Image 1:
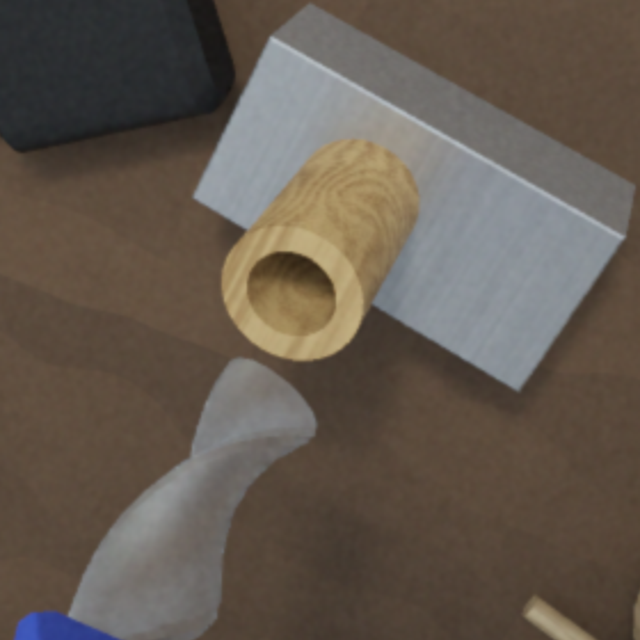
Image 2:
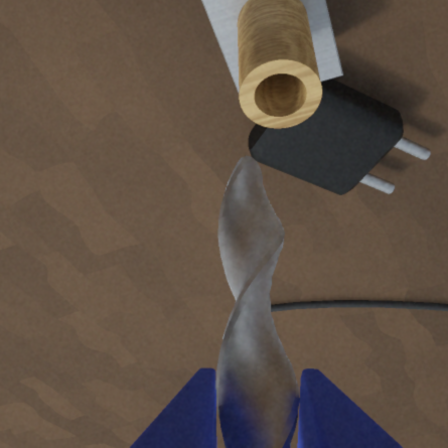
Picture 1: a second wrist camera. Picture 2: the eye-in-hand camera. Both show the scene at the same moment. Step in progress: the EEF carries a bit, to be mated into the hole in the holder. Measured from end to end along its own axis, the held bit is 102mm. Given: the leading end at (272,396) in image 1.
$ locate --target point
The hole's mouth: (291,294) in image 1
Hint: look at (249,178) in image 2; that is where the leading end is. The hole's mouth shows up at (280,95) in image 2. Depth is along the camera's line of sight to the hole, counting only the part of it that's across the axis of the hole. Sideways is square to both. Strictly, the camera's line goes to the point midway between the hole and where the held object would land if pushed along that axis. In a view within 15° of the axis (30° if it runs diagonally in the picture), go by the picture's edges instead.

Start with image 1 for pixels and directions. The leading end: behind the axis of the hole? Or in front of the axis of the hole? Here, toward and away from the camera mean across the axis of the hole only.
in front
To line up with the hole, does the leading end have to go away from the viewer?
yes
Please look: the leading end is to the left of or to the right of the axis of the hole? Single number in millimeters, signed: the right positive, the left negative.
+4.6
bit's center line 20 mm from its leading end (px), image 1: (203,507)
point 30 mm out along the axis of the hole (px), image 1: (206,416)
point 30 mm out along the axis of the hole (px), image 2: (290,188)
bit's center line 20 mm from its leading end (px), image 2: (252,262)
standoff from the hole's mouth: 30.0 mm
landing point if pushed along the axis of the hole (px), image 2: (245,86)
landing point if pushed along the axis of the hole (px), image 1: (348,274)
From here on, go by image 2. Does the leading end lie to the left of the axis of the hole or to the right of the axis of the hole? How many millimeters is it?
7.7 mm left
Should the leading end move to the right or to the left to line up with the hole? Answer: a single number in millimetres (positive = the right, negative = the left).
+7.7
